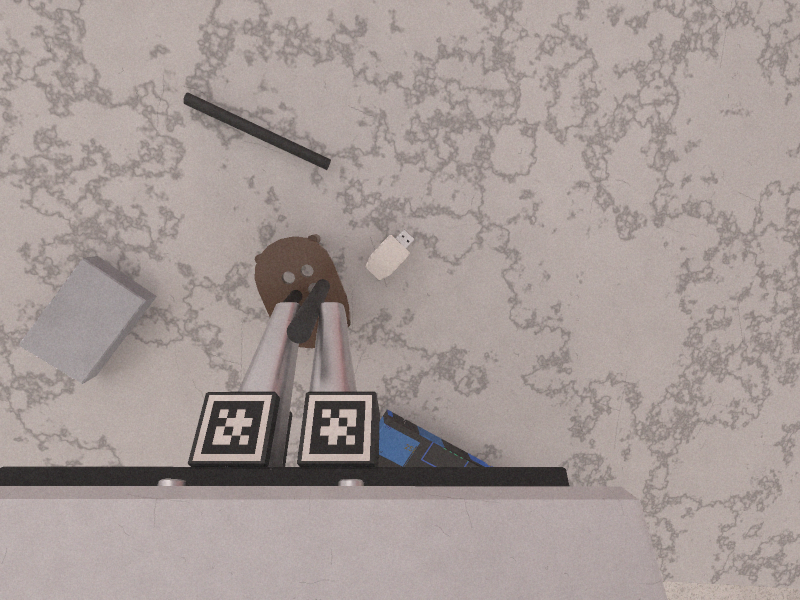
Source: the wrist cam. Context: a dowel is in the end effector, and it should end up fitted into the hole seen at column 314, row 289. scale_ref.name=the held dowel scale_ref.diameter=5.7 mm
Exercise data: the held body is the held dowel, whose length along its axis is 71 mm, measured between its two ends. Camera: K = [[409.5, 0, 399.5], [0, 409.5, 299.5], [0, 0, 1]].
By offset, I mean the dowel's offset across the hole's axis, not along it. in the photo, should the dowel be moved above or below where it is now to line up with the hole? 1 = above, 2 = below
2
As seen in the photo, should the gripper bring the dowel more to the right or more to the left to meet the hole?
It should bring it more to the left.
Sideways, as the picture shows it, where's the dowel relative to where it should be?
Too far right
